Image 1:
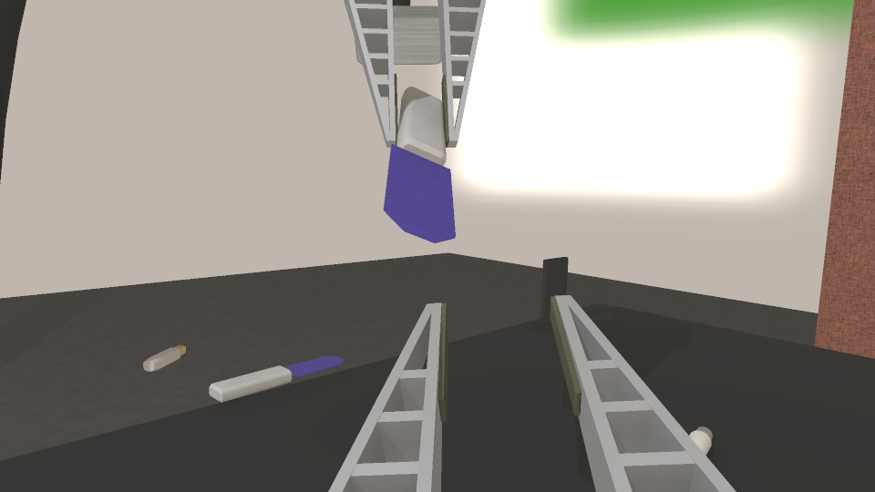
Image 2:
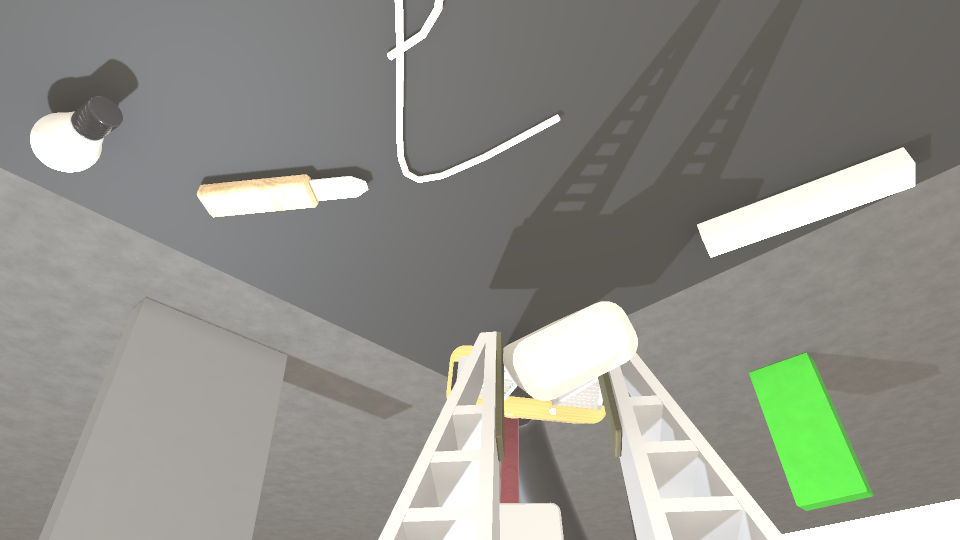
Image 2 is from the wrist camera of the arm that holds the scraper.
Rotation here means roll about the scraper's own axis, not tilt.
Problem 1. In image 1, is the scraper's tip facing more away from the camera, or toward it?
Toward
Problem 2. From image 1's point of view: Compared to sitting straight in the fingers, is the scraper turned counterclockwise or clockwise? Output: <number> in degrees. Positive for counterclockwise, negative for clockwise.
-23.1
